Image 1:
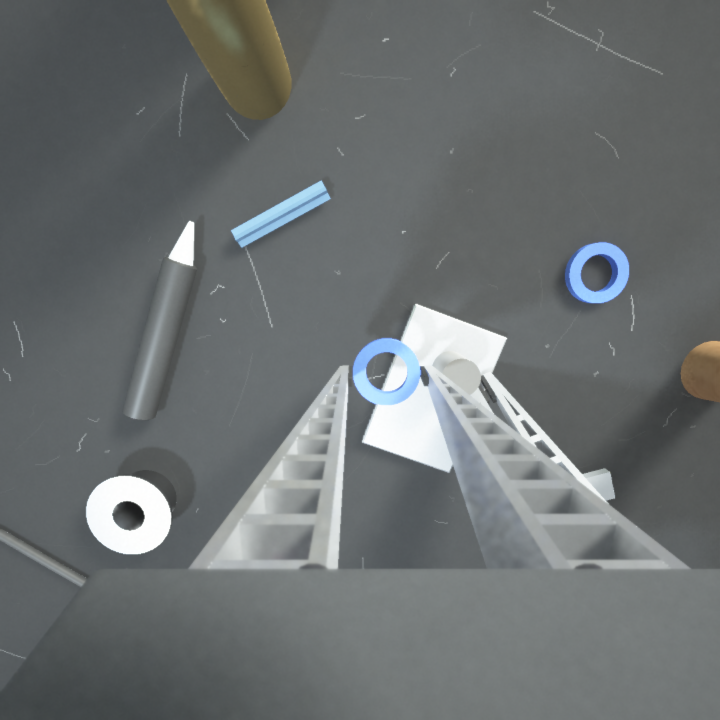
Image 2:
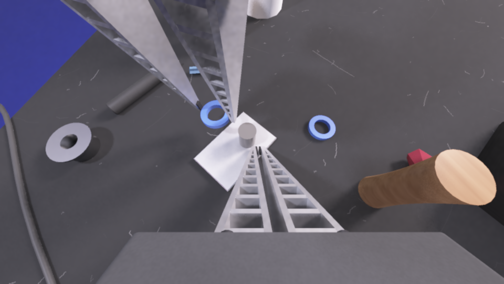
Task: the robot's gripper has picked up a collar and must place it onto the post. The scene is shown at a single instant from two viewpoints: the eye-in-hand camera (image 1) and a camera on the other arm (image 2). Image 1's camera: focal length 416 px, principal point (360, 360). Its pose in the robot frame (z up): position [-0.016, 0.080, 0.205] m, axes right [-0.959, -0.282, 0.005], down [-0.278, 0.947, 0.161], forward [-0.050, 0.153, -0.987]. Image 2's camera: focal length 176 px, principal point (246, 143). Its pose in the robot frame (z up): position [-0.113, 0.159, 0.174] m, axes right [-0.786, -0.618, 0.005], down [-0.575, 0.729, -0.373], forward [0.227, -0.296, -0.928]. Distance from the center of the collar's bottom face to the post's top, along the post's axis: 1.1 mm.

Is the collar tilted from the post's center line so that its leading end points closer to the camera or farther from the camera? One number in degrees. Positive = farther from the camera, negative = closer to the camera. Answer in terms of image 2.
-2.2
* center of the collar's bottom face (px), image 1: (386, 370)
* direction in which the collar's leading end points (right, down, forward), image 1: [0.06, -0.16, 0.99]
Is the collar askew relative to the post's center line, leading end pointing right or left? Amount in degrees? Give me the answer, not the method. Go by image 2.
right, 3.3°
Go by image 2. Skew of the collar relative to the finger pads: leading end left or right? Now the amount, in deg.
Hard to tell from this view: somewhere between 27.0° left and 21.0° right. A closer look or another angle would help.
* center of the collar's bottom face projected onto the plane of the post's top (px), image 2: (216, 116)
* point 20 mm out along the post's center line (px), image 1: (473, 388)
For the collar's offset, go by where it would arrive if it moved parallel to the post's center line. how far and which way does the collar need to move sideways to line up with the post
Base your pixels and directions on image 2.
26 mm right
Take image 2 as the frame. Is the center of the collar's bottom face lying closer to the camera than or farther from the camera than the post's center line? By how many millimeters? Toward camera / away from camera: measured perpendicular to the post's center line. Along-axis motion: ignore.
farther, 20 mm
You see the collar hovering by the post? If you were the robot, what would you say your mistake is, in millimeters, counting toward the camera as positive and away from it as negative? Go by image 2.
-20 mm
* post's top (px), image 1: (461, 378)
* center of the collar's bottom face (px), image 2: (216, 115)
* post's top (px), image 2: (247, 130)
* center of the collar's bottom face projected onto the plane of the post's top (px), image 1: (386, 370)
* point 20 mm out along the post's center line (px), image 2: (247, 119)
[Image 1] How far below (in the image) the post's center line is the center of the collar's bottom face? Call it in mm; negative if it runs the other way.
-3
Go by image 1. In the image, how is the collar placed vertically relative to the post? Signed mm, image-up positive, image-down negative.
+3 mm
